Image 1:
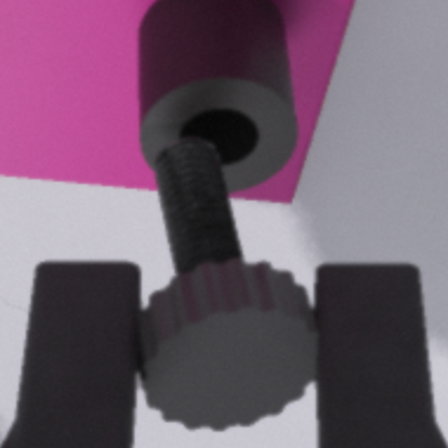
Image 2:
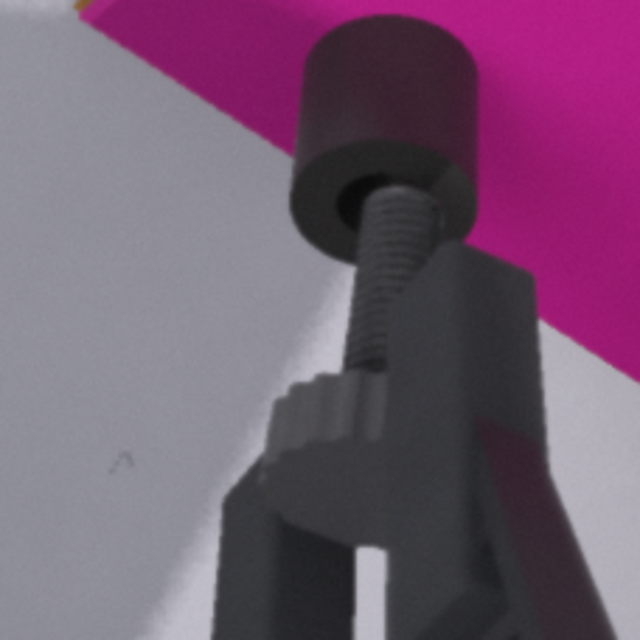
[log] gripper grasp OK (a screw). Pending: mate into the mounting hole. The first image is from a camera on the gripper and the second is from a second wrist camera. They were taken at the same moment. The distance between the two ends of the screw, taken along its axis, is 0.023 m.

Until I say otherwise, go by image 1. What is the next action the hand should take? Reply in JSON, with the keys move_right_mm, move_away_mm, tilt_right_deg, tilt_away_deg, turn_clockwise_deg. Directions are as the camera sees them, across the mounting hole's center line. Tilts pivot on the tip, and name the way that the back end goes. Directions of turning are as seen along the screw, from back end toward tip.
{"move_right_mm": 3.1, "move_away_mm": 0.1, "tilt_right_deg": -7, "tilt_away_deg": 0, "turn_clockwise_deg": 0}
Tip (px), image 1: [185, 160]
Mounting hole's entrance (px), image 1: [219, 137]
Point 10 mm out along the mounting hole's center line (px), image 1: [225, 220]
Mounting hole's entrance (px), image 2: [383, 206]
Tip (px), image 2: [403, 209]
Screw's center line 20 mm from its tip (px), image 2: [373, 452]
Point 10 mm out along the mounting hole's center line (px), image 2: [377, 310]
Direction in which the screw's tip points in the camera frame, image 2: [0.09, -0.69, 0.72]
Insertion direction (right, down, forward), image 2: [0.02, -0.61, 0.79]
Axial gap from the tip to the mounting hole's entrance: 2.7 mm
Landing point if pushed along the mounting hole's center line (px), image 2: [405, 182]
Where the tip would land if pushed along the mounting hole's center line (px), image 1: [184, 139]
